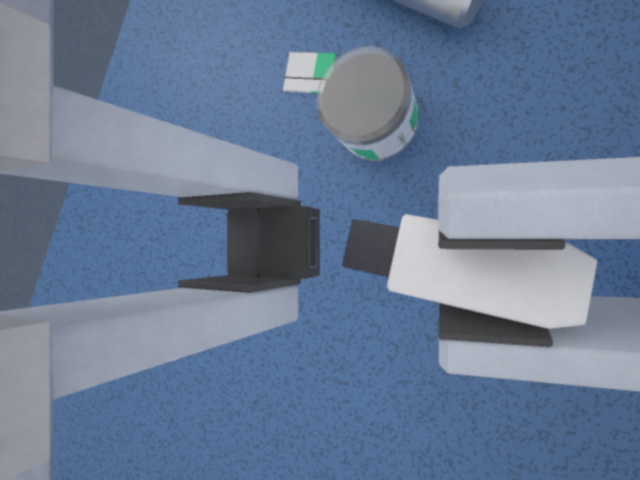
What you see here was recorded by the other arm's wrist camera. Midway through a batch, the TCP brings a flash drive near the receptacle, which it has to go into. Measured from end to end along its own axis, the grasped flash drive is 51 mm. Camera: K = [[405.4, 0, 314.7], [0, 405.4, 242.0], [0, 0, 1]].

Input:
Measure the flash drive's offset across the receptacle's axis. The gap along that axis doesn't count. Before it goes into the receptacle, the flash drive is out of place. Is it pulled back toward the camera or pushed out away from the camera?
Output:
Pulled back
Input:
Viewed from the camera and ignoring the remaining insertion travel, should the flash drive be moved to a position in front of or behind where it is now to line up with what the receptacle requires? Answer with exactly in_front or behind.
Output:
behind
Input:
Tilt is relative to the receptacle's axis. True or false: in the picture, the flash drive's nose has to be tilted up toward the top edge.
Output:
False
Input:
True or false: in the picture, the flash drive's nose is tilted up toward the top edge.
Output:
True
